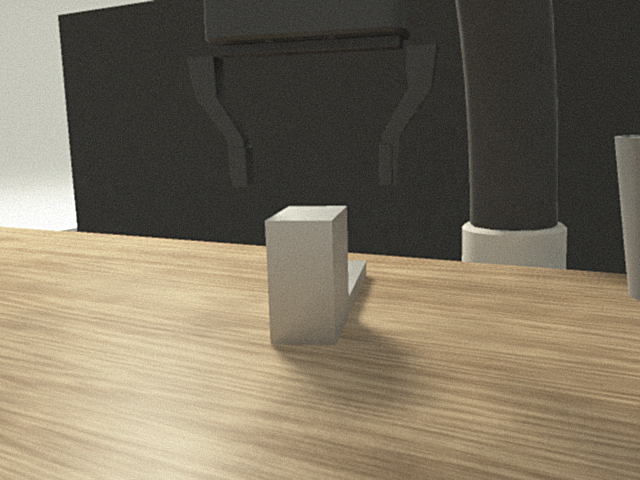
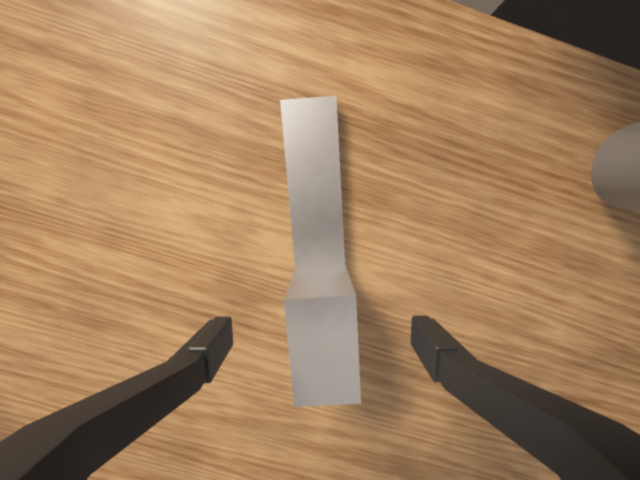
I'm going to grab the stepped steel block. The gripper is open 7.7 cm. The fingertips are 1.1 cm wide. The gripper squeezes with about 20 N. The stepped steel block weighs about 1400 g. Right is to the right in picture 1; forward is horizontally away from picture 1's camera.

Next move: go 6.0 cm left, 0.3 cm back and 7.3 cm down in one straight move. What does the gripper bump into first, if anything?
The stepped steel block
